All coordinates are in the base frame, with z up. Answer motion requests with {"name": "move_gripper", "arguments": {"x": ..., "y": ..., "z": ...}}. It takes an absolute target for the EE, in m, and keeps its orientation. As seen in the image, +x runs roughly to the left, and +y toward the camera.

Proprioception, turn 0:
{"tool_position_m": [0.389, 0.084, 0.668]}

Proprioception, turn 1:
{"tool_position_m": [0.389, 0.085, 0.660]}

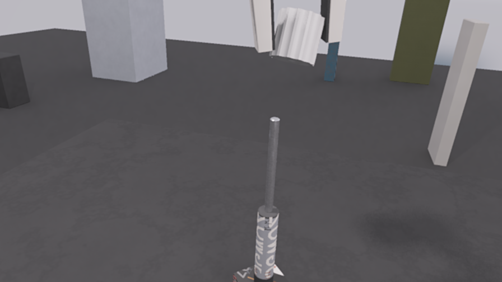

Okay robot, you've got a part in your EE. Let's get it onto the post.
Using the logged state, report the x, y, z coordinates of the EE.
[0.389, 0.085, 0.660]
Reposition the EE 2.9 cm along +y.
{"name": "move_gripper", "arguments": {"x": 0.389, "y": 0.114, "z": 0.660}}
